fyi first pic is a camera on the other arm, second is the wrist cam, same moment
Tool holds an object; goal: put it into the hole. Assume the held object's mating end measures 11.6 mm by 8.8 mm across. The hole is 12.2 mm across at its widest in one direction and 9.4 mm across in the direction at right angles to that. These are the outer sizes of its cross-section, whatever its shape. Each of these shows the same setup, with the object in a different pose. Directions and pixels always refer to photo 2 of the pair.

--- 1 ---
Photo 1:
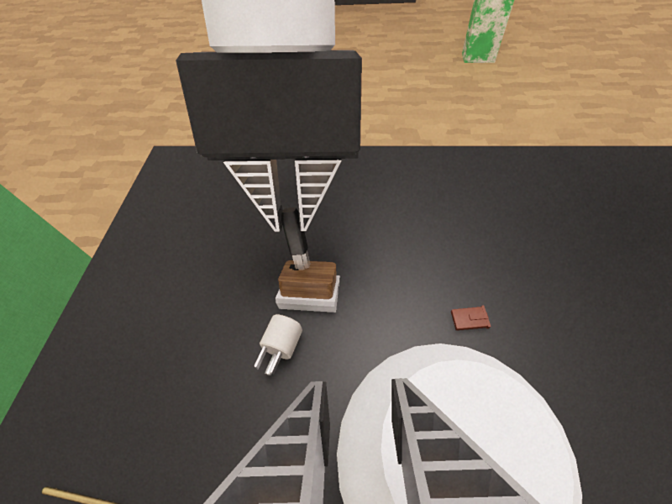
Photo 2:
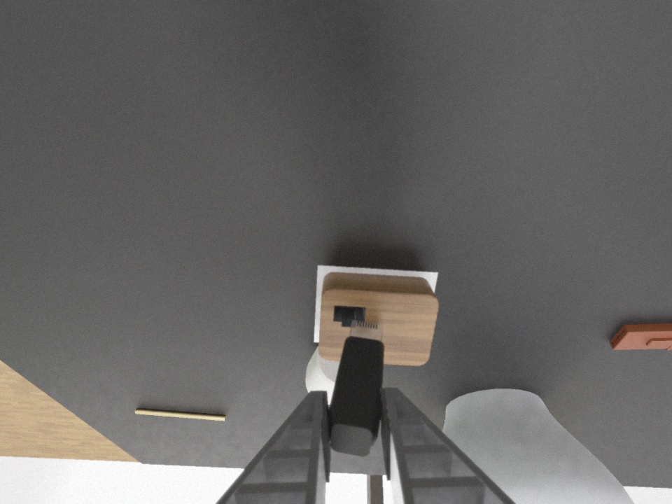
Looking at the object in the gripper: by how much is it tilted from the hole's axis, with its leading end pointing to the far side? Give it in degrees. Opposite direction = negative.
2

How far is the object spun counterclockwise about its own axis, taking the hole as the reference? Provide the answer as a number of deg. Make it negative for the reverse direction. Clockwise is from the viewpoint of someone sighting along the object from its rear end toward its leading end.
-1

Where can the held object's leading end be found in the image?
[366, 329]

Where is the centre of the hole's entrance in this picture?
[349, 314]

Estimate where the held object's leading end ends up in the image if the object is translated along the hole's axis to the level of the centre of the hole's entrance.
[366, 325]

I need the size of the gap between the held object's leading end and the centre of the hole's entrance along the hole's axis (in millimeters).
3

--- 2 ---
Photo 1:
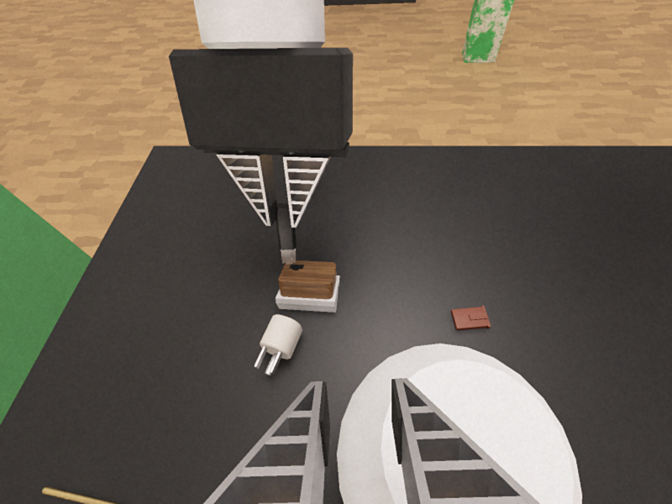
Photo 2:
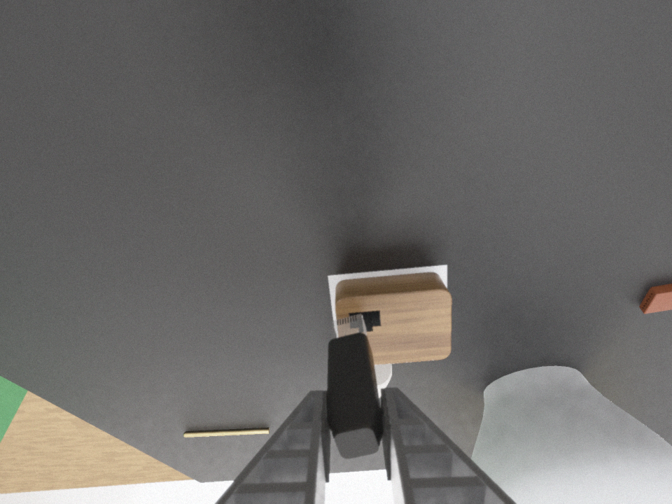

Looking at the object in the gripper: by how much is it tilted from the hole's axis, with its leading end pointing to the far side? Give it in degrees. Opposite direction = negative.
-2

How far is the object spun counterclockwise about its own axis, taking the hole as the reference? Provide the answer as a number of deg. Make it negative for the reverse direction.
10

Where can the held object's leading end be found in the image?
[349, 324]

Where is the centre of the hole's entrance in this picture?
[364, 319]

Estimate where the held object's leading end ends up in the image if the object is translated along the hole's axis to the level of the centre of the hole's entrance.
[348, 317]

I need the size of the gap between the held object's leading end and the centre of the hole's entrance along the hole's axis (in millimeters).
5
